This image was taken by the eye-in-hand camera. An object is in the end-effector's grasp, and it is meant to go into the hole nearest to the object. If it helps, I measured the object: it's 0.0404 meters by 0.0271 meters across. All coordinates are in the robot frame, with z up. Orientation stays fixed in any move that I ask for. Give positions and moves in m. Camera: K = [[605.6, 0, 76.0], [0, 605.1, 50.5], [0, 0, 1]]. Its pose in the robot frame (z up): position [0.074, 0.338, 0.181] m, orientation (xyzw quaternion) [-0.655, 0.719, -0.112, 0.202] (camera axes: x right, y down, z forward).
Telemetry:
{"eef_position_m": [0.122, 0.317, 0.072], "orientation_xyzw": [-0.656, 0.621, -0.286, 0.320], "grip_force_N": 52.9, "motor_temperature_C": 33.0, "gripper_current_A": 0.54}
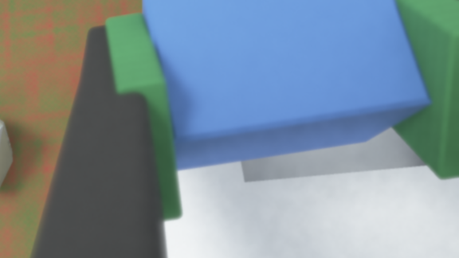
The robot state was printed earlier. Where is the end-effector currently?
[0.122, 0.317, 0.072]
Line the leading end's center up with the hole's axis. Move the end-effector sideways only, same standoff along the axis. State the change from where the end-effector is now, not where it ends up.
[0.004, -0.023, 0.000]
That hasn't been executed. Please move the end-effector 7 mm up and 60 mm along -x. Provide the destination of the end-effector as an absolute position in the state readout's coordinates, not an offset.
[0.062, 0.317, 0.079]
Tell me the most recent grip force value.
52.9 N
